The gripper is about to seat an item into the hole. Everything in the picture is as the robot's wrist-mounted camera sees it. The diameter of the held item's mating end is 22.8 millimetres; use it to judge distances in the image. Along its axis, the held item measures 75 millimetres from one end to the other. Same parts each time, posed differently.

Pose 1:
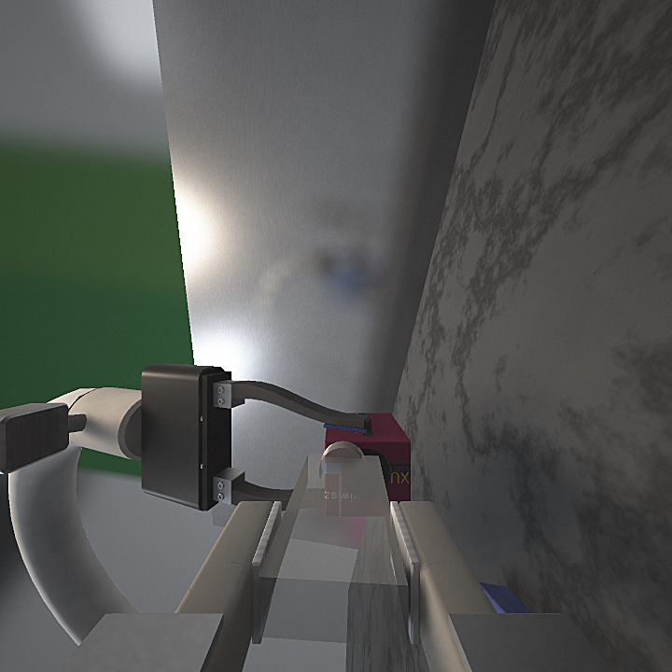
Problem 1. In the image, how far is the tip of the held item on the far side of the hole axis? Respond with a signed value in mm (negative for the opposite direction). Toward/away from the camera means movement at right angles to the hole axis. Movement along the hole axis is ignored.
-9.8
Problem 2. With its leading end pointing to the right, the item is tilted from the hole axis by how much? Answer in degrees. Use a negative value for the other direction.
3
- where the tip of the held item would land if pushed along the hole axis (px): (343, 458)
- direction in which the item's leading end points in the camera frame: [0.06, 0.03, 1.00]

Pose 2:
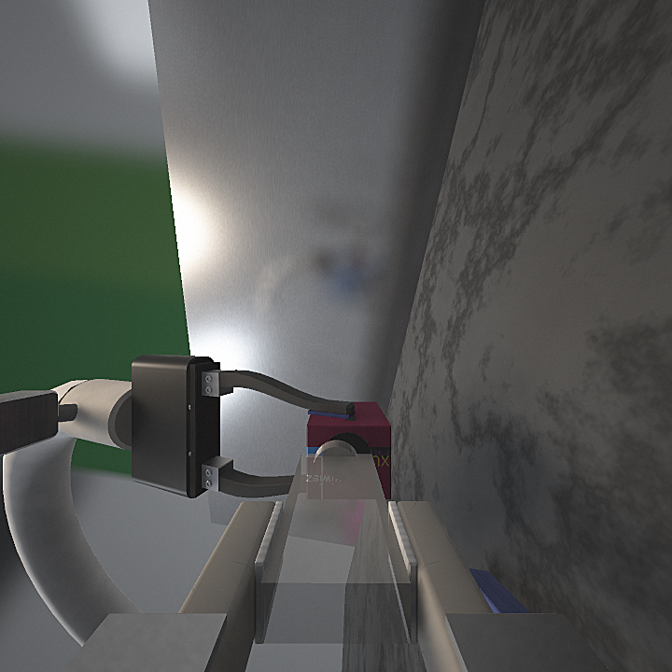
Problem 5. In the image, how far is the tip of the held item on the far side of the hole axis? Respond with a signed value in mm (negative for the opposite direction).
-1.5
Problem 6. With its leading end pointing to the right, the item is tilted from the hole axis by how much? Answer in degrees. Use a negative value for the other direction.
0
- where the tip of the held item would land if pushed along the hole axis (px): (336, 454)
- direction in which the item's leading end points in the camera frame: [0.00, 0.01, 1.00]

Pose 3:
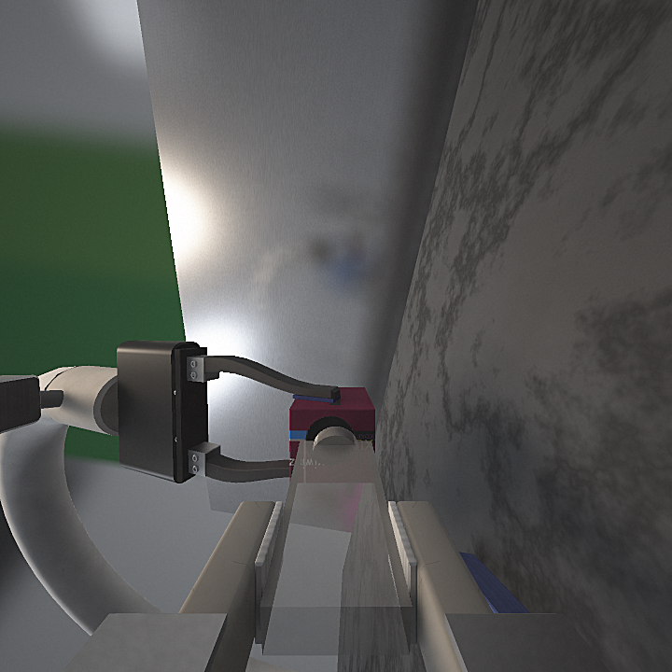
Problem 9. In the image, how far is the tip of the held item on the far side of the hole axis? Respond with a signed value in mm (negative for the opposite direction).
0.1
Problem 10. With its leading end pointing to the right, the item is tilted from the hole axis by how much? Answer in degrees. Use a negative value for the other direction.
0
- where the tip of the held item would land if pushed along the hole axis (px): (335, 441)
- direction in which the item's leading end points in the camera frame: [0.00, -0.15, 0.99]

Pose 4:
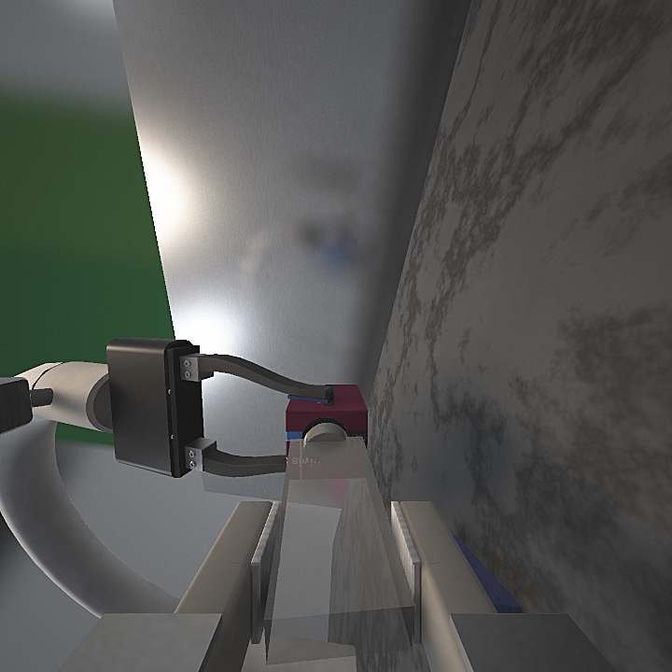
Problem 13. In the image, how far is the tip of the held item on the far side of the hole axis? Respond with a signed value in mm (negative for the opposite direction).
-5.8
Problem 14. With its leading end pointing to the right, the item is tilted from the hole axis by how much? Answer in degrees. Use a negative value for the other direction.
-2
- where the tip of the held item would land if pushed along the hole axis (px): (326, 430)
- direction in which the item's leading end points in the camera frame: [-0.08, -0.20, 0.98]

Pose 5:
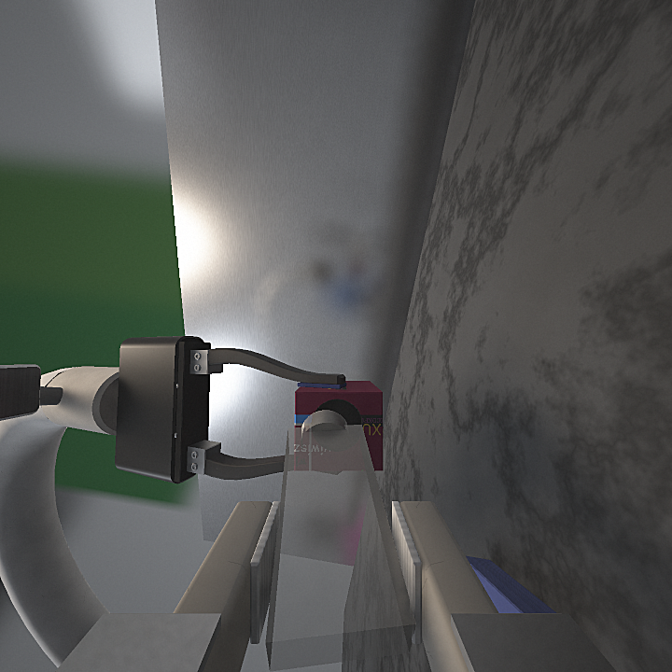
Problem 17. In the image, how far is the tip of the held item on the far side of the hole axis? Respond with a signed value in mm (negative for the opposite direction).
0.5
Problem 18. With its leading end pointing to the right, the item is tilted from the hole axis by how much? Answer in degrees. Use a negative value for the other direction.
-7
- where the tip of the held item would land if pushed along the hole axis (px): (324, 425)
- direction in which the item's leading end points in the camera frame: [-0.09, -0.37, 0.93]
